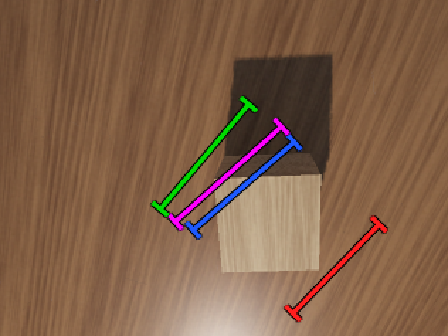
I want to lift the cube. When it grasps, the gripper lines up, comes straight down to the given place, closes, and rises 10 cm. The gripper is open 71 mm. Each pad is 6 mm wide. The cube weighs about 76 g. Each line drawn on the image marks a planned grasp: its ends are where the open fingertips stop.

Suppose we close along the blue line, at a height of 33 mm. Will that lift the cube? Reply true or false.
false
